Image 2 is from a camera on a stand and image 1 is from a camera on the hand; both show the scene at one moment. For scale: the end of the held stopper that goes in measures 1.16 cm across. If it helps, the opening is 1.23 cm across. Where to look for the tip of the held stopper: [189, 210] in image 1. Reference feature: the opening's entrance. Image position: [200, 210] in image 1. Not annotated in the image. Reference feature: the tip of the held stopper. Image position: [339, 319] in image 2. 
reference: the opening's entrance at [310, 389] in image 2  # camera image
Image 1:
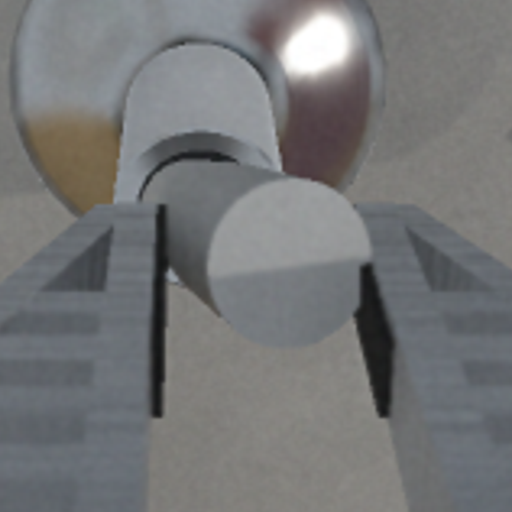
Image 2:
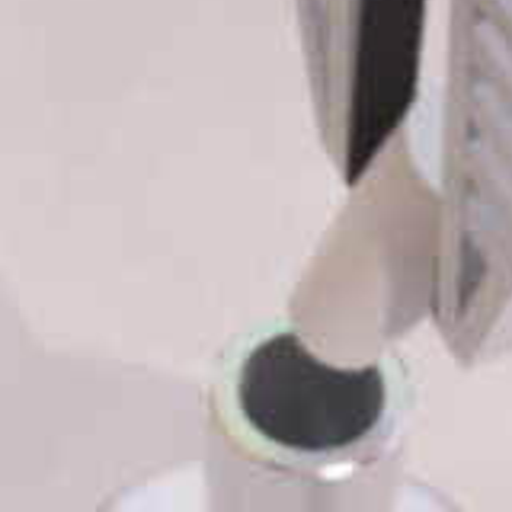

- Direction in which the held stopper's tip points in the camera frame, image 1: [-0.25, -0.10, 0.96]

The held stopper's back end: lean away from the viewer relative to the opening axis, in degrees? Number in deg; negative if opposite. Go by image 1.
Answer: -14

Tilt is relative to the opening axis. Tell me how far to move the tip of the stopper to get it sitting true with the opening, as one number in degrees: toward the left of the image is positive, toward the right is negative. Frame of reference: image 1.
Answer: -15°

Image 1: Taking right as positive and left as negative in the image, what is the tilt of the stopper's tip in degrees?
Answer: -15°
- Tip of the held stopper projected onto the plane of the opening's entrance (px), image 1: [189, 183]
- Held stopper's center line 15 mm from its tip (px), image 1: [236, 235]
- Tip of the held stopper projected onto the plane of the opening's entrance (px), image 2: [334, 369]

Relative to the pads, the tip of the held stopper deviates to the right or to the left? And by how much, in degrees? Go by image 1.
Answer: Left, 14°

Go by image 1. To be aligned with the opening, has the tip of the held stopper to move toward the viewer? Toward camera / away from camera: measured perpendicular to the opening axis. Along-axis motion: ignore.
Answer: No

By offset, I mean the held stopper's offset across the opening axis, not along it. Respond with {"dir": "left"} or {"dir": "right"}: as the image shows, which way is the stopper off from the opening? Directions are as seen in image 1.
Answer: {"dir": "left"}
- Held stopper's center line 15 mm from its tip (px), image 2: [410, 231]
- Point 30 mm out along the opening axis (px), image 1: [204, 359]

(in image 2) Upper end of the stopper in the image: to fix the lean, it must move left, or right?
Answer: left
